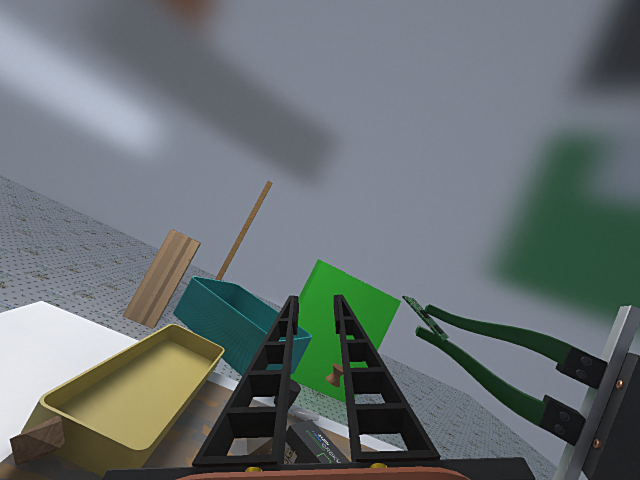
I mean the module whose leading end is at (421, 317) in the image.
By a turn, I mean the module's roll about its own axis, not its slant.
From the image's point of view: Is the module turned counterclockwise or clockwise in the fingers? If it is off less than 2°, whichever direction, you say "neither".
Clockwise
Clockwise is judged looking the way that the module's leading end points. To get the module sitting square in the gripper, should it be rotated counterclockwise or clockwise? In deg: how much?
Clockwise, 24°
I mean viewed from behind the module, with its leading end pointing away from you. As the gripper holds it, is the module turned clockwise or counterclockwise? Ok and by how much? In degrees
Counterclockwise, 24°
